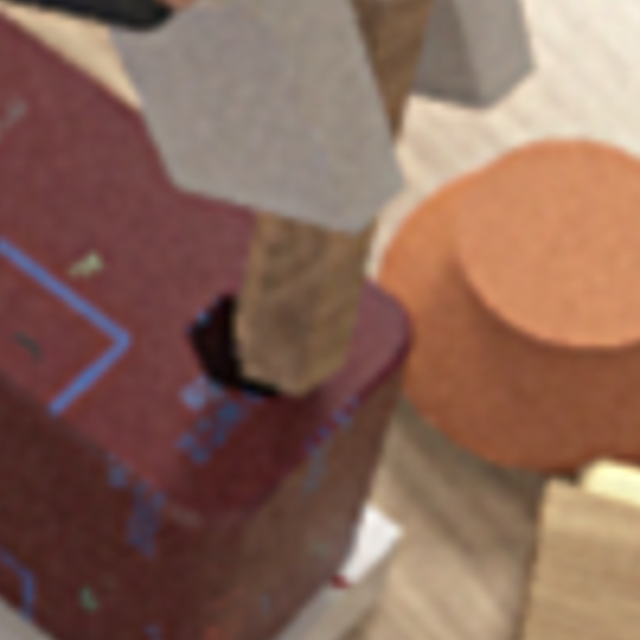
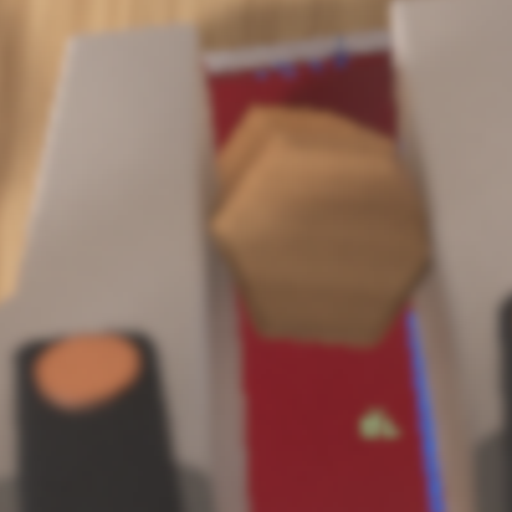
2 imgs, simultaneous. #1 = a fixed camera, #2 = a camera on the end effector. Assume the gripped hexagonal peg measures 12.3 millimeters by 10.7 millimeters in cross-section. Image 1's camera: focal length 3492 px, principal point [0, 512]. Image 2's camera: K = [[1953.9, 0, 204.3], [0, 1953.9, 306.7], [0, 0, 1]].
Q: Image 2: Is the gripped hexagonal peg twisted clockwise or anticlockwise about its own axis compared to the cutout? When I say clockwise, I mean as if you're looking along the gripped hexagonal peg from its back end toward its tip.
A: clockwise
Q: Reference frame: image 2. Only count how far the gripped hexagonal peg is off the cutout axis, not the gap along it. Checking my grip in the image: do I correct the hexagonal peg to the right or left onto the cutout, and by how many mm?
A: Right, 2 mm
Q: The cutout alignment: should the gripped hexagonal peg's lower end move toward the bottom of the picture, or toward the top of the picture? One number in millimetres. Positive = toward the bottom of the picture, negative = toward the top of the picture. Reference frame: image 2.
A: 4
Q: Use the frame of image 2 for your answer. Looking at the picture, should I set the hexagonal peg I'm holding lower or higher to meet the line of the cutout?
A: lower
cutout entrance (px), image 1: [249, 344]
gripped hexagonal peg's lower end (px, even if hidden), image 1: [288, 348]
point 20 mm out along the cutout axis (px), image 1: [269, 240]
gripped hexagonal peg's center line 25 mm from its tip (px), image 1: [317, 216]
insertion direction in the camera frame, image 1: [-0.04, 0.49, 0.87]
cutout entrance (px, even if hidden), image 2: [302, 215]
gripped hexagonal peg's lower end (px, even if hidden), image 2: [284, 171]
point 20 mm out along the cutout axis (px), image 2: [313, 235]
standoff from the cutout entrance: 2 mm
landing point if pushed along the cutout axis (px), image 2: [283, 169]
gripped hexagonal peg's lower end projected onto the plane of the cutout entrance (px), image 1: [286, 360]
